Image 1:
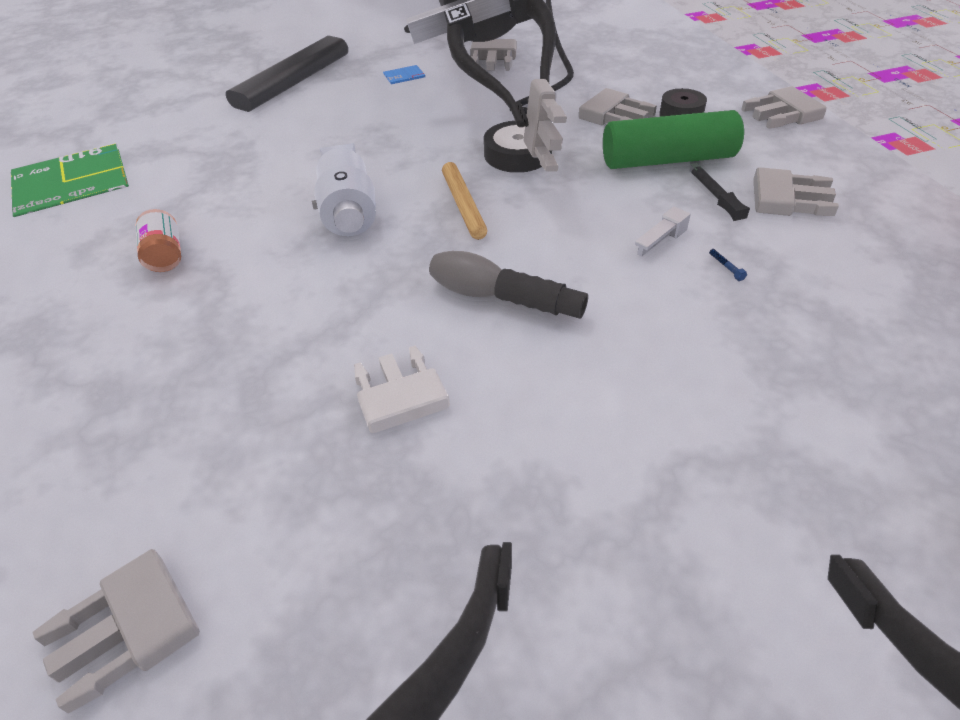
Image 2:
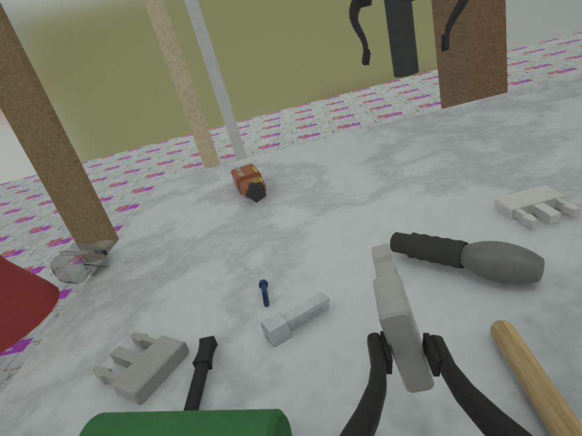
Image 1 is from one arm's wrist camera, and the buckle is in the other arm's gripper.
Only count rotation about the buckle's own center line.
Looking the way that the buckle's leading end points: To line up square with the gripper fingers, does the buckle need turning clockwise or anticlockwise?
Clockwise
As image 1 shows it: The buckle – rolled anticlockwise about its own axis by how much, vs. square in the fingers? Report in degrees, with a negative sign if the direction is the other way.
-20
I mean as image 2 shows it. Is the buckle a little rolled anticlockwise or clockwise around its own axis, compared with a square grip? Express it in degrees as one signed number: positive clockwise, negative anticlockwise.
-20
